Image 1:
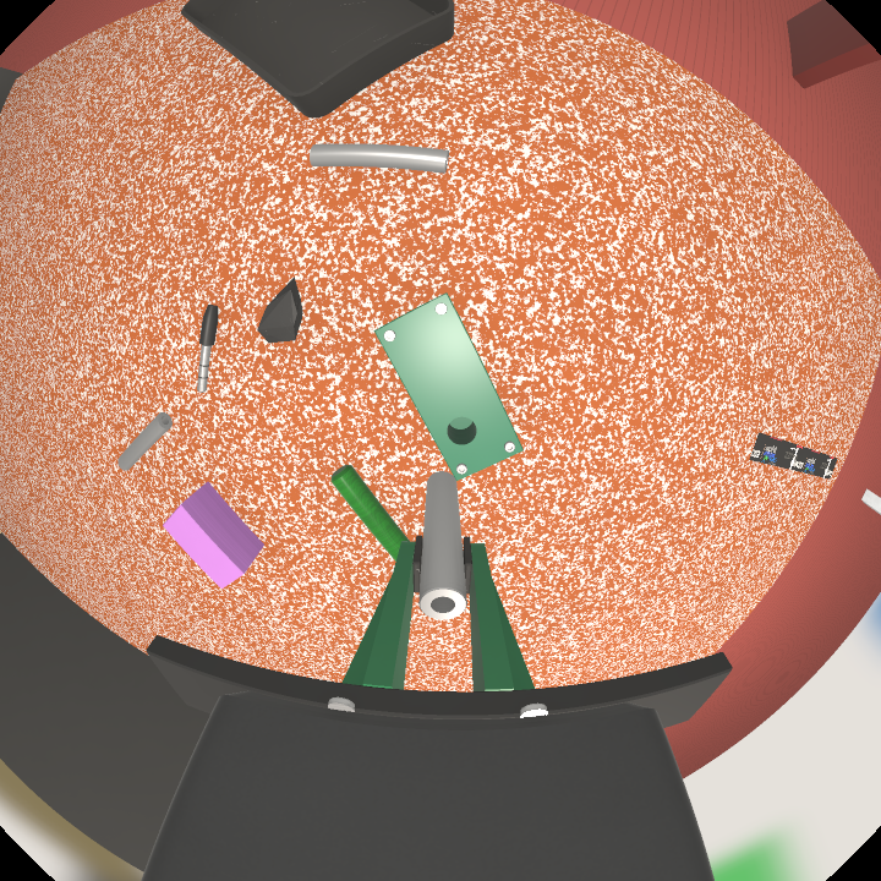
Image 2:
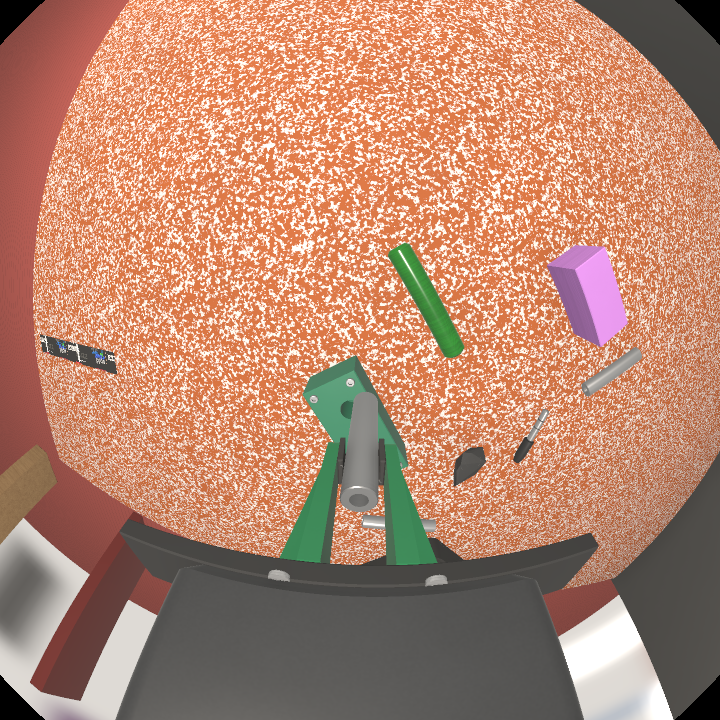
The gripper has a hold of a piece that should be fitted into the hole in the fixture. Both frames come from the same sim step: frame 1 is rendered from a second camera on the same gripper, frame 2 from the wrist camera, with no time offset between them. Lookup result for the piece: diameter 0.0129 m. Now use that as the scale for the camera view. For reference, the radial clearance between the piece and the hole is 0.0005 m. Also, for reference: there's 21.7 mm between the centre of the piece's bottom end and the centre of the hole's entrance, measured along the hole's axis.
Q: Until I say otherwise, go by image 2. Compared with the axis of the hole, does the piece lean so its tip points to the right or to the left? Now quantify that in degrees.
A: Right, 1°

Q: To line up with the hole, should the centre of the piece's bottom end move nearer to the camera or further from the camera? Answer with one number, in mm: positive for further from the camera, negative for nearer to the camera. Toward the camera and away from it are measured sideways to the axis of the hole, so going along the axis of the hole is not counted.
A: 17

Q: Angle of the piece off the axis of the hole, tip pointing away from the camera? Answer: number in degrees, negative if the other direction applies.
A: 0
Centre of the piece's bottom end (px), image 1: (441,484)
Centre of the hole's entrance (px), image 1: (461,431)
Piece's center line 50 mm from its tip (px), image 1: (442,558)
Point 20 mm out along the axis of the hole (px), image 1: (463,446)
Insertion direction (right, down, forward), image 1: [0.02, -0.35, 0.94]
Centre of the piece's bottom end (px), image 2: (365,402)
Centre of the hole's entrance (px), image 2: (351,409)
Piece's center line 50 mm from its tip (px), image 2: (361,462)
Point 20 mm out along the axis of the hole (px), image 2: (349,427)
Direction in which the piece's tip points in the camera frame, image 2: [0.05, -0.34, 0.94]
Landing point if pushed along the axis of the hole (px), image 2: (365,385)
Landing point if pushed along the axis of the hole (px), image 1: (442,464)
